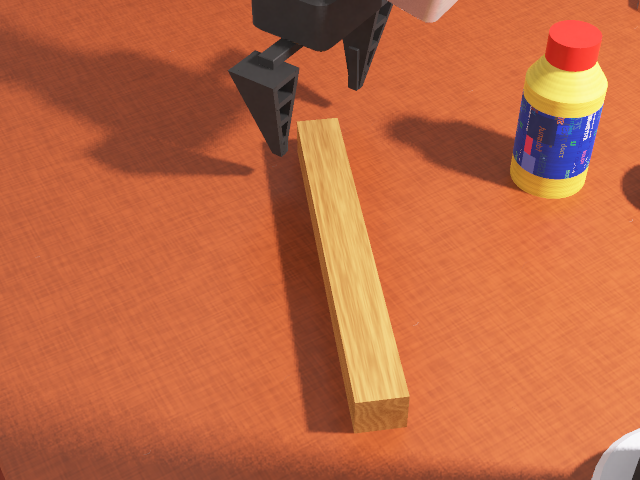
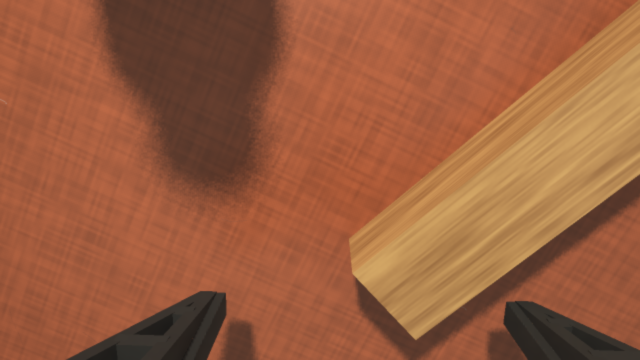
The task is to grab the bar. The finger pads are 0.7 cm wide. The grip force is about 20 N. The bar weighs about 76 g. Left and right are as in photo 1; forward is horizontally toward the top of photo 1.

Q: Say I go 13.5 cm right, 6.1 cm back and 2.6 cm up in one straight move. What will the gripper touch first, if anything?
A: The bar
